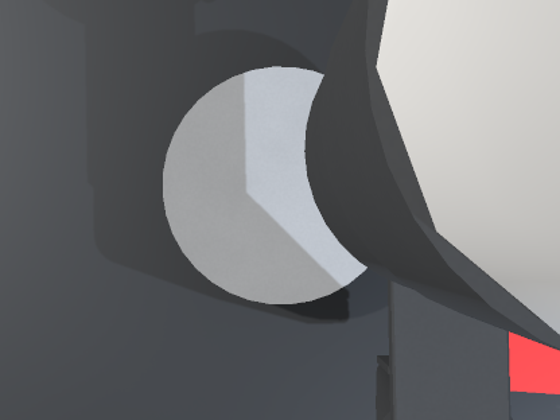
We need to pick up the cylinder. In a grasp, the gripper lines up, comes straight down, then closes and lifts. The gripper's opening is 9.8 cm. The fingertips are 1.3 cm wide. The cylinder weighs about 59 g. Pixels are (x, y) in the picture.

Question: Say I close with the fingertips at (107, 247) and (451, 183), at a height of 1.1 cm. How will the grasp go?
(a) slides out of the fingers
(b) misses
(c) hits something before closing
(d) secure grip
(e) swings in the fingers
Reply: d
